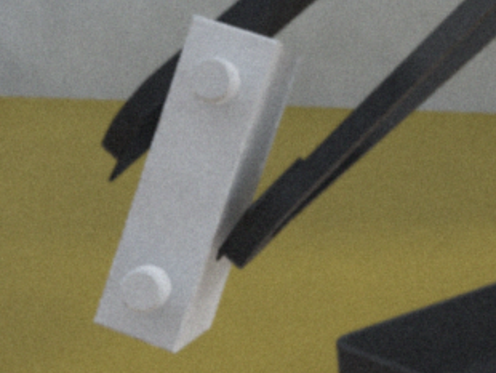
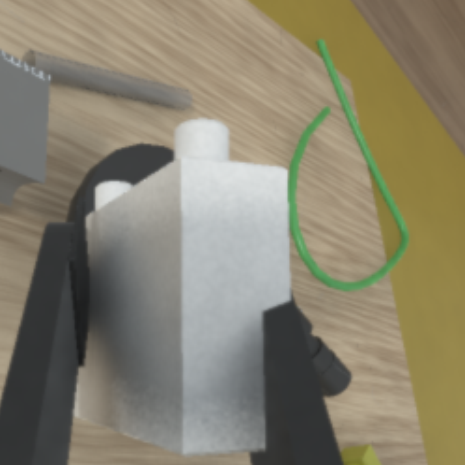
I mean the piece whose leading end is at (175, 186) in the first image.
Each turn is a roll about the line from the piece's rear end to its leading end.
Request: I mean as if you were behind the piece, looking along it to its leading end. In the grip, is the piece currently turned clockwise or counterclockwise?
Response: Clockwise
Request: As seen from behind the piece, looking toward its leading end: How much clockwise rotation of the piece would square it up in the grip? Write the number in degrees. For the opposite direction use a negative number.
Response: -22
